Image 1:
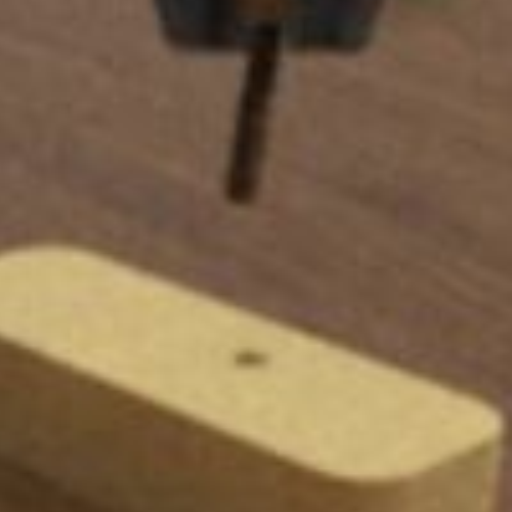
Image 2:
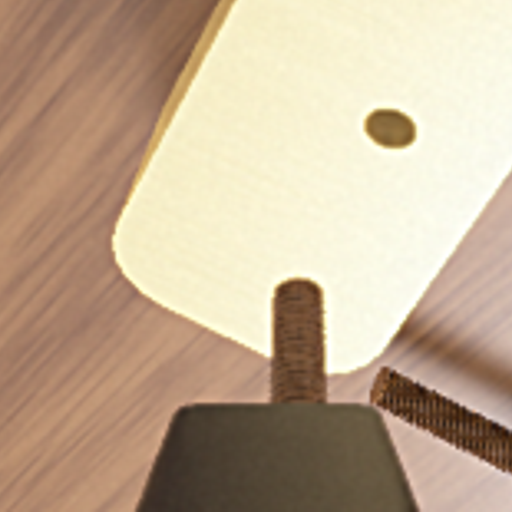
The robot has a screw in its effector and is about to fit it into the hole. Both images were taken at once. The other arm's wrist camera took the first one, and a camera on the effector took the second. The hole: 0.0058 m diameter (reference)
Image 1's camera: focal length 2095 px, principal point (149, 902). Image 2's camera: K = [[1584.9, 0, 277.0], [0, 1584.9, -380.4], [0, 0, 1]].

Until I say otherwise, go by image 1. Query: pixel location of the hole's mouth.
(249, 359)
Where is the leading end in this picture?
(239, 203)
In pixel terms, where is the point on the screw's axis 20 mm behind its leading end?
(266, 42)
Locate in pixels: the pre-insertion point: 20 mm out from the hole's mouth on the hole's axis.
(257, 216)
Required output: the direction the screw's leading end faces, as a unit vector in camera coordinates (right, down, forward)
[-0.15, 0.88, 0.44]
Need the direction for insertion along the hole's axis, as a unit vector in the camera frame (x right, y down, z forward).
[-0.03, 0.80, 0.59]
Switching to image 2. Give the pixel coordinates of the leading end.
(298, 293)
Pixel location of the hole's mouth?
(390, 128)
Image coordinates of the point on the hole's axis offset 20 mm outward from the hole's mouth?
(357, 284)
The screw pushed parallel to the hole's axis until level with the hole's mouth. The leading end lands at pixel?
(343, 114)
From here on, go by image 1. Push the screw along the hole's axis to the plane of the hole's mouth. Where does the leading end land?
(230, 370)
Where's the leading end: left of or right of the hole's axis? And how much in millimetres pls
Left, 3 mm
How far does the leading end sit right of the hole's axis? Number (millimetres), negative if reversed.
-3
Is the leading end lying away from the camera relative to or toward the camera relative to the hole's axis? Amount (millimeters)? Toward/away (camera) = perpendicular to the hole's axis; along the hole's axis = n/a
Toward, 4 mm
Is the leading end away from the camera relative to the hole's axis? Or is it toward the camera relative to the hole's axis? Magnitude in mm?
Toward, 4 mm
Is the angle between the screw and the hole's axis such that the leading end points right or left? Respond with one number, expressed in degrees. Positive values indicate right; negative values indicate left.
-6.9
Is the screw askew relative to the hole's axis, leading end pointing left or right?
Left
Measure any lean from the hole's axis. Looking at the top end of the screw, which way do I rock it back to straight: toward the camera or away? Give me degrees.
Toward the camera, 10.2°
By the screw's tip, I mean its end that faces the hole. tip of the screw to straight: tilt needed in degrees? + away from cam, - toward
+10.2°
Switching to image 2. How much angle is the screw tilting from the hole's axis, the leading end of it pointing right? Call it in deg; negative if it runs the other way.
-12.2
